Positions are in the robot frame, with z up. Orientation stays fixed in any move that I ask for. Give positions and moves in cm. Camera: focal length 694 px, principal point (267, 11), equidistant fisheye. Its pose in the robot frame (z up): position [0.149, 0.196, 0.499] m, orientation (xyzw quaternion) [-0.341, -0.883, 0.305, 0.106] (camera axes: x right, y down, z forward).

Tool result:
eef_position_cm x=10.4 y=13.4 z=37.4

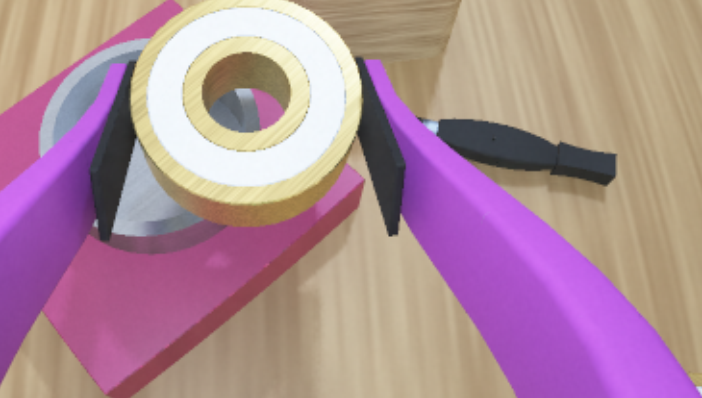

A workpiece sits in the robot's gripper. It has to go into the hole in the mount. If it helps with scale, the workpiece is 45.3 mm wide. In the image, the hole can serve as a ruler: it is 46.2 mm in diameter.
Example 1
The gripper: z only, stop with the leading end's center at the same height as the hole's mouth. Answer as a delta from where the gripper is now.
x=0.0 y=0.0 z=-1.2
